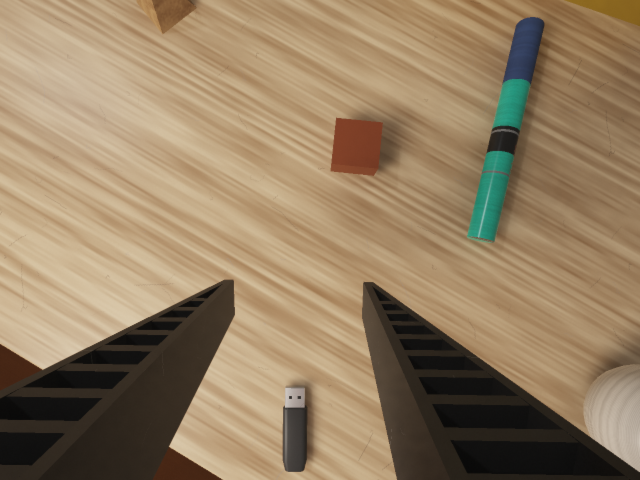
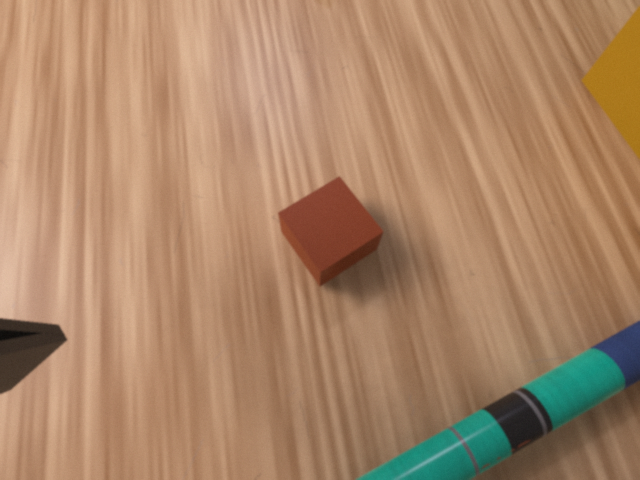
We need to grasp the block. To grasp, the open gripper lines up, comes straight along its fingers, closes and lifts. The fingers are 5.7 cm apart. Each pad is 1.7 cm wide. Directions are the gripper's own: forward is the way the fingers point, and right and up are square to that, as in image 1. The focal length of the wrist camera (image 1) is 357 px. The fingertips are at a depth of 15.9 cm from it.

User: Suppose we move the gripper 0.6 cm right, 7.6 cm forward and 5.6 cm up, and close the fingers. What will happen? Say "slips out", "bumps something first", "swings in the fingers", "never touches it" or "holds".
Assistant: bumps something first

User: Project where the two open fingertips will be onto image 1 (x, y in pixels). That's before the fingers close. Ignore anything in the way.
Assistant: [271, 167] and [363, 168]

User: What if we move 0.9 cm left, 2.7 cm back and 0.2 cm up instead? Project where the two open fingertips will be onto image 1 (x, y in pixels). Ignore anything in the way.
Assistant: [193, 319] and [347, 321]

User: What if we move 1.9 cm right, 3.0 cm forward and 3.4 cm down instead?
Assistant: [284, 337] and [389, 339]

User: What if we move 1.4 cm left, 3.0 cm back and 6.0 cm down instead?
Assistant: [186, 465] and [329, 468]

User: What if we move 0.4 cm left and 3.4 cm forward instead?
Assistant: [242, 274] and [348, 275]

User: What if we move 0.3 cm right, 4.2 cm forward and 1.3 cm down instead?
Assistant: [257, 292] and [358, 294]

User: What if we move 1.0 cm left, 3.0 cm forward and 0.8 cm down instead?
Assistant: [229, 290] and [336, 292]

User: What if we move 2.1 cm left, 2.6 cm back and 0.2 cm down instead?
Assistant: [162, 326] and [313, 329]

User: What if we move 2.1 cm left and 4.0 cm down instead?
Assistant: [193, 377] and [315, 379]
